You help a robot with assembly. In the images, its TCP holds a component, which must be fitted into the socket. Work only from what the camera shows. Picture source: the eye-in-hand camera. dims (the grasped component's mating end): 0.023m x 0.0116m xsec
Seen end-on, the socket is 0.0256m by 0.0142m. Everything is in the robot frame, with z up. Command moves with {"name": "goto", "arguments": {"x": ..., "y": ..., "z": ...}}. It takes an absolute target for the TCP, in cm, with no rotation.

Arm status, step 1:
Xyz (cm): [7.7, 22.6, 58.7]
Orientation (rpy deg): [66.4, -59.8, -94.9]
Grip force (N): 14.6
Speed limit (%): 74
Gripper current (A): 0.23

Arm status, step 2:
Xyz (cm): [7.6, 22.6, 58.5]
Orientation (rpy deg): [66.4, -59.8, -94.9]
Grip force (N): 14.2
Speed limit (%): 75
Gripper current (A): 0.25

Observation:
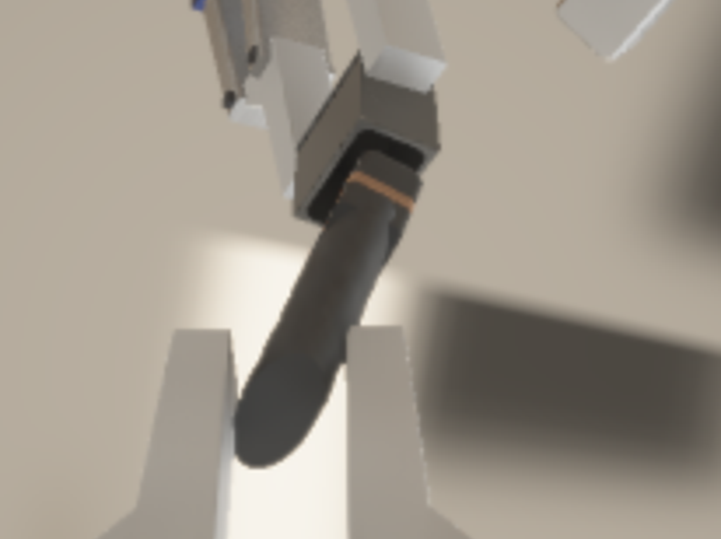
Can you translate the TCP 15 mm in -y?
{"name": "goto", "arguments": {"x": 7.6, "y": 21.1, "z": 58.5}}

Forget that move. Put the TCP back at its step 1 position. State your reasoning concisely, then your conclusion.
Now at [7.6, 22.6, 58.5]
Move by [0.1, 0.0, 0.2]
x: 7.6 + 0.1 = 7.7
y: 22.6 + 0.0 = 22.6
z: 58.5 + 0.2 = 58.7
Final answer: {"name": "goto", "arguments": {"x": 7.7, "y": 22.6, "z": 58.7}}
